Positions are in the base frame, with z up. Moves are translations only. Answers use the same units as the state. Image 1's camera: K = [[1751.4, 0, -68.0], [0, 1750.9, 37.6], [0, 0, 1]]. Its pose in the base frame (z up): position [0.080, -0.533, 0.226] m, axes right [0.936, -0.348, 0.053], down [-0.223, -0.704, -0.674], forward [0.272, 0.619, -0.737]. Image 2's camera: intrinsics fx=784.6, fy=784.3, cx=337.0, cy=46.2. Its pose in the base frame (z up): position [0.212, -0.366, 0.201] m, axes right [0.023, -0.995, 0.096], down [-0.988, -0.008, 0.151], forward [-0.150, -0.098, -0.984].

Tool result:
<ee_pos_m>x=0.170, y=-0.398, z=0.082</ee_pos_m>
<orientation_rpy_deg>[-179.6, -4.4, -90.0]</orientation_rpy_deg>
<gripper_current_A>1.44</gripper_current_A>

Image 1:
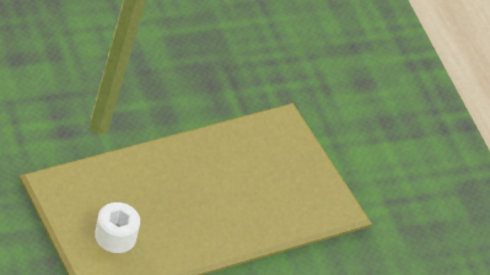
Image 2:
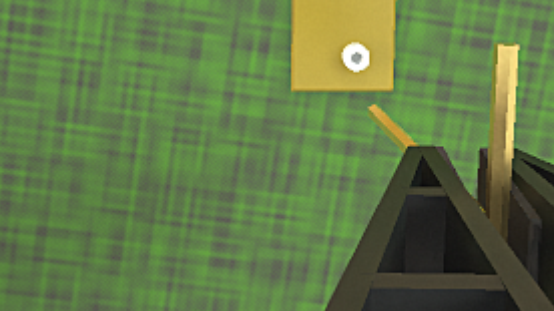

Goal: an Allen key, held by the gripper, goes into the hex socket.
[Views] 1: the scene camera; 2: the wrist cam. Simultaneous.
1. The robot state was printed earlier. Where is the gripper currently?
x=0.170, y=-0.398, z=0.082
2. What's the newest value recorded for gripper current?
1.44 A
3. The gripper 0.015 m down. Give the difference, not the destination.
x=0.000, y=0.000, z=-0.015
